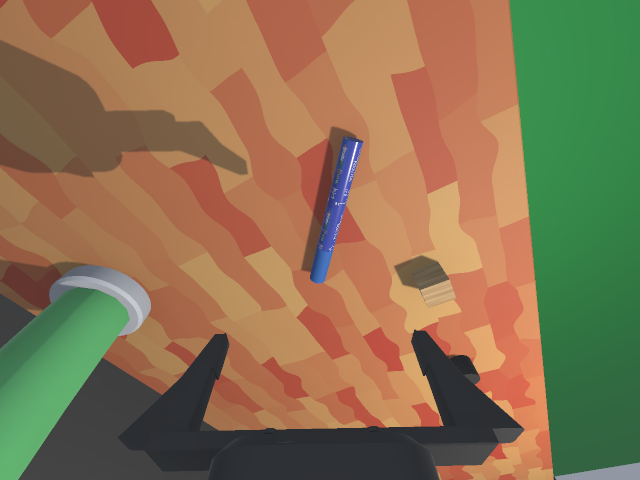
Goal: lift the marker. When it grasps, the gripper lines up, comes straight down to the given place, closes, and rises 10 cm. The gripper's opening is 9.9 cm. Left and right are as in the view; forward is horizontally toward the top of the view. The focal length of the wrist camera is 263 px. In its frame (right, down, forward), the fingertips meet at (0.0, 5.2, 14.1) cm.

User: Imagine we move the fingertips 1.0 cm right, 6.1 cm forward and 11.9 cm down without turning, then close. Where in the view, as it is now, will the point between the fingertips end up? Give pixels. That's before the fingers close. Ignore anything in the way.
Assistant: (330, 160)

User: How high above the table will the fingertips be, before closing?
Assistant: 0.7 cm

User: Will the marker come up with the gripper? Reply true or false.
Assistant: true
